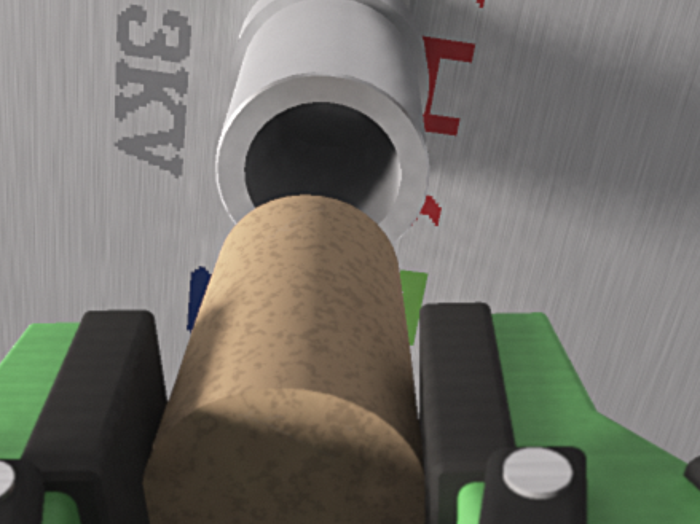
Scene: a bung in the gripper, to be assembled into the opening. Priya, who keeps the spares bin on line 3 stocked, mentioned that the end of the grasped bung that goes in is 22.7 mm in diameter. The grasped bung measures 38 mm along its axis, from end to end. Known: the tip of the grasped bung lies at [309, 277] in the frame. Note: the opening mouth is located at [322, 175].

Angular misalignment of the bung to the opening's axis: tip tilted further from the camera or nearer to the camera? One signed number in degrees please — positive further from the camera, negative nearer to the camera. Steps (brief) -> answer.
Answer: Tip at [309, 277]
30 mm back along its center line: [292, 443]
If it were straight, that would be at [294, 444]
The difference has a component of 0.6 px nearer to the camera
At about 8.57 px/mm, that's 0.6 / 8.57 = 0.1 mm
Its rear end leans asin(0.1 / 30) = 0° that way
Answer: 0
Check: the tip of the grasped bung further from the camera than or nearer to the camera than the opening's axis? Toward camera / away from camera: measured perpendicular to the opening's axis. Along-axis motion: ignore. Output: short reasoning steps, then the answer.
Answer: Tip at [309, 277], opening at [322, 175]
Gap along the axis ≈ 37.8 mm
Pushed straight in, it lands at [320, 146]
Its miss has a component of 29.3 px nearer to the camera
Scale that way ≈ 6.2 px/mm
Offset = 29.3 / 6.2 = 4.7 mm
Answer: nearer
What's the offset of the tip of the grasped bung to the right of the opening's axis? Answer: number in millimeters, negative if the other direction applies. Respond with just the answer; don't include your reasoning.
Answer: -0.7
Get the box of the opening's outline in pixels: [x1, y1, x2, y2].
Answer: [244, 101, 400, 244]
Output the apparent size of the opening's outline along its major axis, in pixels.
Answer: 156 px
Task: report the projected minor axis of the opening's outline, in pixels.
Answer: 141 px
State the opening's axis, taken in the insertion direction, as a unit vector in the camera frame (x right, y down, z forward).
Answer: [-0.02, -0.52, 0.86]
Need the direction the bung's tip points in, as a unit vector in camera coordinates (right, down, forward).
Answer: [-0.02, -0.51, 0.86]
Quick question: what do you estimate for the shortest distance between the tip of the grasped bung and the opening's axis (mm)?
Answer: 4.8 mm
